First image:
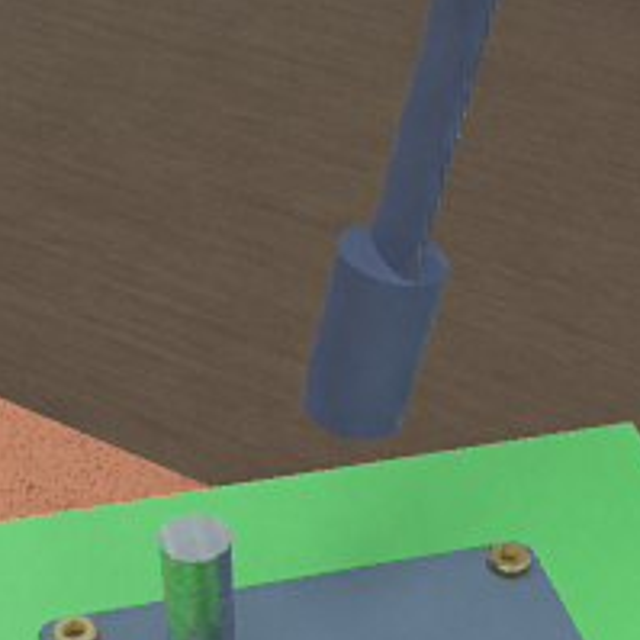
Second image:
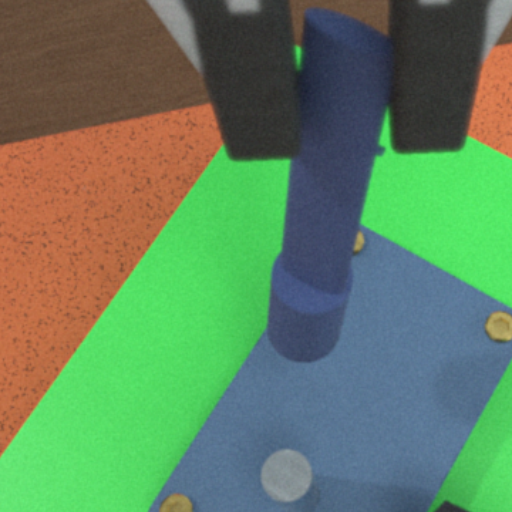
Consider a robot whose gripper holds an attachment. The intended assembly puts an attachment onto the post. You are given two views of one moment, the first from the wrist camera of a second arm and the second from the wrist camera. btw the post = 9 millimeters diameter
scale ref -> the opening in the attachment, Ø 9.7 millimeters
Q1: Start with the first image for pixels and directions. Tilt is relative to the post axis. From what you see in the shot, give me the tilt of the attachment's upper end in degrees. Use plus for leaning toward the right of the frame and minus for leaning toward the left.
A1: 11°
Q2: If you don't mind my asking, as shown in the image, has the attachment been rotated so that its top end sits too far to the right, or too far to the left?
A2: Its top end sits 11° too far to the right.
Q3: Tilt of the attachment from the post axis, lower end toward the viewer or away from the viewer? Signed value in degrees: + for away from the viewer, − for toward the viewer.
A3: -1
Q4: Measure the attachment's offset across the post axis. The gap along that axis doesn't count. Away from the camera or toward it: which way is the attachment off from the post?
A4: away
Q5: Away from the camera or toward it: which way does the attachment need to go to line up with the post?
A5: toward
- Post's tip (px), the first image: [194, 537]
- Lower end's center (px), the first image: [351, 408]
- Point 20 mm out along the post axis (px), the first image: [185, 402]
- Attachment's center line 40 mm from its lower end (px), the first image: [437, 93]
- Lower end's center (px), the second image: [303, 328]
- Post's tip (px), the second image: [286, 475]
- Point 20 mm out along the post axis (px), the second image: [277, 460]
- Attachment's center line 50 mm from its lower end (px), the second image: [327, 183]
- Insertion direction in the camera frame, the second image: [0.02, 0.36, 0.93]
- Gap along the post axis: 8.1 mm
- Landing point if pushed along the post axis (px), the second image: [306, 339]
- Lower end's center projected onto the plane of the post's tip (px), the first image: [348, 459]
